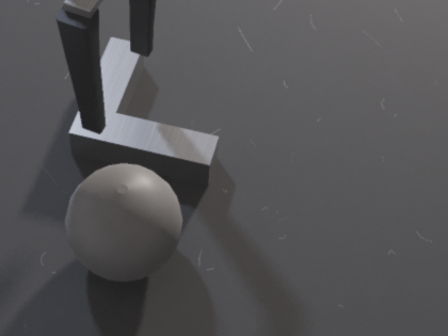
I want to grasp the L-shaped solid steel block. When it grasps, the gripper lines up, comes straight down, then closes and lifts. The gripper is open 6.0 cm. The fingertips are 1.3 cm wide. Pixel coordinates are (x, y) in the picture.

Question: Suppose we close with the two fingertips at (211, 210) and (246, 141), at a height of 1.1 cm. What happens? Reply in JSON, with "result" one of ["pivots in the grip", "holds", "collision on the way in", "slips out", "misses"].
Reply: {"result": "misses"}
